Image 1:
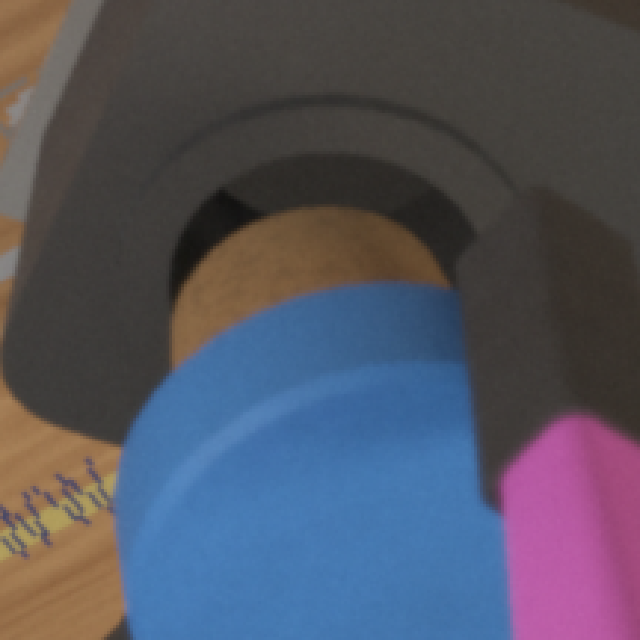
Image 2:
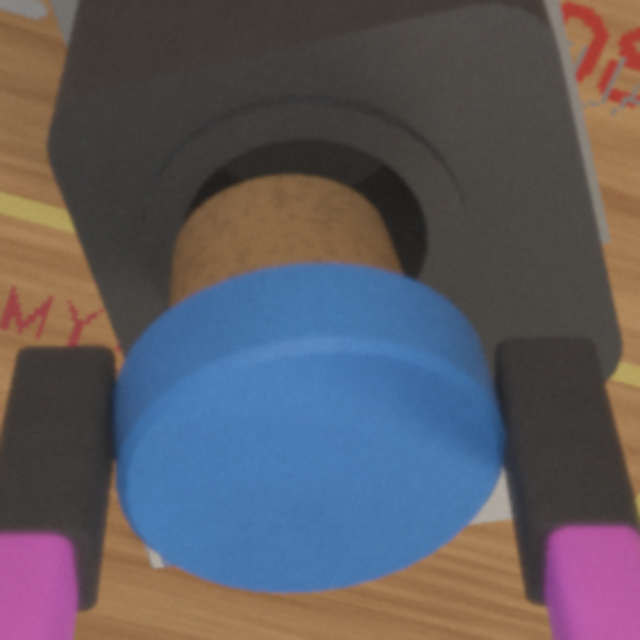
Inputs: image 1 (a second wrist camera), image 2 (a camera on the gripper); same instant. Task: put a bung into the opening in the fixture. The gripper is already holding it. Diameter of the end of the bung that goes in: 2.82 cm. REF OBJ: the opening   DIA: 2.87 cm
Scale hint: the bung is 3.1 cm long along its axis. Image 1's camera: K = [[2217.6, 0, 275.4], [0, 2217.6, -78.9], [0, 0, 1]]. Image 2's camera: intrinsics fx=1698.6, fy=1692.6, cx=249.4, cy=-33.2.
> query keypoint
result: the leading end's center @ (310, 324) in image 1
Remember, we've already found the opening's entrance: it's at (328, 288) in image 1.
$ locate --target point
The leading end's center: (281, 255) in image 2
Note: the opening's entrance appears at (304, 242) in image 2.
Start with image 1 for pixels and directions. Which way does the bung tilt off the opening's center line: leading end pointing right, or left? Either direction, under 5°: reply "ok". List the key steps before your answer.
Leading end at (310, 324)
30 mm back along its center line: (380, 563)
If it were straight, that would be at (310, 563)
The difference has a component of 70.4 px right
At about 13.04 px/mm, that's 70.4 / 13.04 = 5.4 mm
Its back end leans asin(5.4 / 30) = 10° that way, so its leading end points left
Answer: left
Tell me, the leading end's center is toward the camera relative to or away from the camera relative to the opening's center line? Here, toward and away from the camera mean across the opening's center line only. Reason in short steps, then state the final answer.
Image 1: leading end at (310, 324), opening at (328, 288)
Image 2: leading end at (281, 255), opening at (304, 242)
Let g be the gap along the axis, d the offset away from image 1's camera, and s the offset to the right in image 1
s ≈ -1.7 mm
In image 1 it looks 3.2 mm out along the axis: 0.59 g + 0.81 d + 0.01 s = 3.2
In image 2 it looks -2.8 mm across the axis (right is positive): -0.8 d + 0.6 s = -2.8
Solving: g = 2.4 mm, d = 2.2 mm
Answer: away
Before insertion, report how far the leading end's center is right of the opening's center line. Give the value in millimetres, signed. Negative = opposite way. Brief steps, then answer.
Leading end at (310, 324), opening at (328, 288)
Gap along the axis ≈ 2.4 mm
Pushed straight in, it lands at (310, 308)
Its miss has a component of 18.6 px left
Scale that way ≈ 11.19 px/mm
Offset = 18.6 / 11.19 = 1.7 mm
Answer: -1.7
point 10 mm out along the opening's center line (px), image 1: (329, 358)
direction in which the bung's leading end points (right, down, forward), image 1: [-0.17, -0.45, 0.88]
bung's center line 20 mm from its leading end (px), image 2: (300, 390)
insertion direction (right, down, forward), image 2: [0.01, -0.45, 0.89]
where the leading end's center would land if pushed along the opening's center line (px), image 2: (281, 243)
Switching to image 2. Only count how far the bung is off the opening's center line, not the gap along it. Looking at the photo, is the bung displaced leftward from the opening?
Yes
